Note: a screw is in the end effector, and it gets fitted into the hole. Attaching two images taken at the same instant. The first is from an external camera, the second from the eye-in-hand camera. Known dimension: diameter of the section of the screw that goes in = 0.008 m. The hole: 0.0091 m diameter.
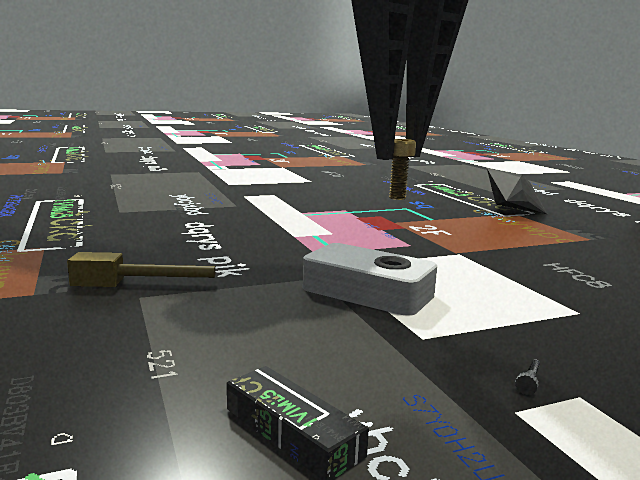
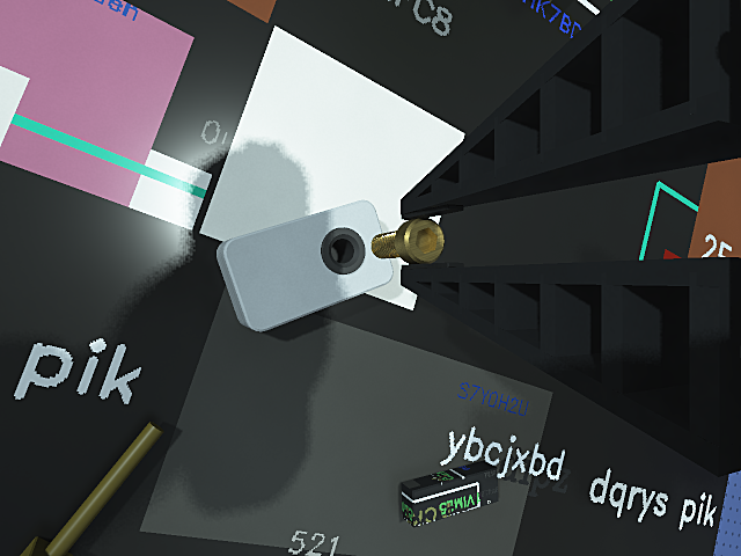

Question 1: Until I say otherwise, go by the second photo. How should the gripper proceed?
It's lined up and straight, so slide it straight in.

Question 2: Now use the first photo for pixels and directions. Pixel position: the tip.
[397, 198]

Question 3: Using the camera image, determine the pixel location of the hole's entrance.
[392, 261]

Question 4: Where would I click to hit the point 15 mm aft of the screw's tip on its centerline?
[400, 165]

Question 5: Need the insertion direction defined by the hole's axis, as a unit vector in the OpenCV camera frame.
[-0.03, 0.96, 0.29]

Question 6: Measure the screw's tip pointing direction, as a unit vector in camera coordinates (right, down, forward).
[-0.04, 0.96, 0.29]

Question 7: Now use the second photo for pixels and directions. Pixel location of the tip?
[381, 246]

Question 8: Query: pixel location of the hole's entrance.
[344, 250]

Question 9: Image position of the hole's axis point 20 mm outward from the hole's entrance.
[367, 248]

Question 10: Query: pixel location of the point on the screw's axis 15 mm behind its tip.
[405, 243]

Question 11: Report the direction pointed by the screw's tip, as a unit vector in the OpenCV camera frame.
[-0.43, 0.00, 0.90]

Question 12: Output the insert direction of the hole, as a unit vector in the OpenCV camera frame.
[-0.43, 0.00, 0.90]

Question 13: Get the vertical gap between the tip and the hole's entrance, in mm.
30.1

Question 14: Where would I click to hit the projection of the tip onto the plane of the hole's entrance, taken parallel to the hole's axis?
[344, 250]

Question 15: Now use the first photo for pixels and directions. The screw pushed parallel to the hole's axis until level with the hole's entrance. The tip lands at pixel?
[392, 261]
